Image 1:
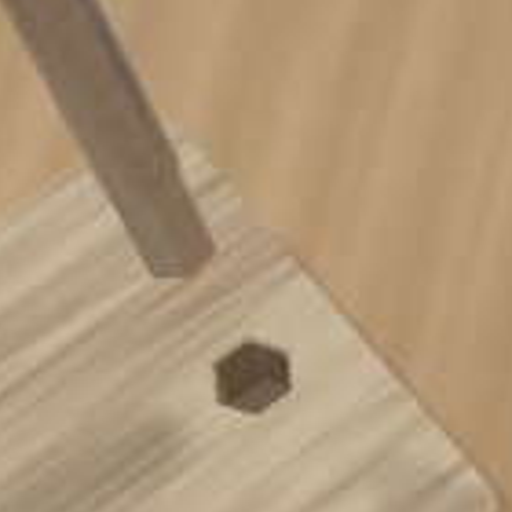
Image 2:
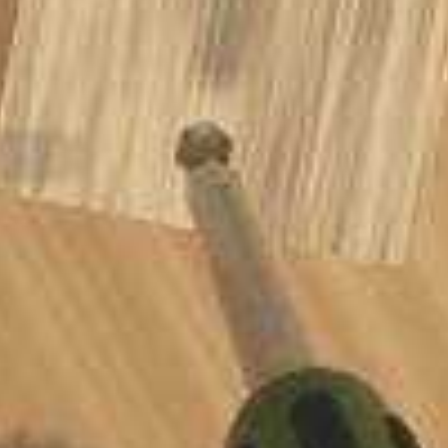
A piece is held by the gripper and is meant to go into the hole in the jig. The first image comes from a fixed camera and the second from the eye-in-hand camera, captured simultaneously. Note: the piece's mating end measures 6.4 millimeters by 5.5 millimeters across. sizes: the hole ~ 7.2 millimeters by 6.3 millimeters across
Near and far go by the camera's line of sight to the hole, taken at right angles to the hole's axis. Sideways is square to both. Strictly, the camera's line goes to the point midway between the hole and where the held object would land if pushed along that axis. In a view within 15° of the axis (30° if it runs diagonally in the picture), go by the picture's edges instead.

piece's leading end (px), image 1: (181, 253)
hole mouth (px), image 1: (252, 376)
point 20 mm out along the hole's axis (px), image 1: (205, 265)
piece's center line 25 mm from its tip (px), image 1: (74, 48)
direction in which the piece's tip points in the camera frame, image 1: [0.13, 0.53, 0.84]
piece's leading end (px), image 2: (211, 185)
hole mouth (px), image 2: (202, 150)
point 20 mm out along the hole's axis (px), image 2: (182, 189)
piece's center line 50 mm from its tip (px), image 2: (266, 332)
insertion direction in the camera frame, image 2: [0.02, -0.01, 1.00]
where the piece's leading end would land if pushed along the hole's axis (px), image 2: (228, 150)
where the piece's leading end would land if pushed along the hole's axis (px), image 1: (226, 357)
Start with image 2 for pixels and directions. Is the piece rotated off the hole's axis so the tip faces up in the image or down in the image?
up
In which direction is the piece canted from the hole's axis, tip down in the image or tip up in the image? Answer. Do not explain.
up
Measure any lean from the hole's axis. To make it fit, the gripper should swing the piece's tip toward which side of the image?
Right
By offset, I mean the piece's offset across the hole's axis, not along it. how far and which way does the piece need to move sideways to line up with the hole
3 mm left
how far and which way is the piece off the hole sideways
3 mm right
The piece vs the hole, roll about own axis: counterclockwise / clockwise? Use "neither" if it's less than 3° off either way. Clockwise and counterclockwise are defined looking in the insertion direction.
counterclockwise
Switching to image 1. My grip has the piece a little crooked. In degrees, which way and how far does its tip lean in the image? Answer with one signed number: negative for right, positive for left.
-3°
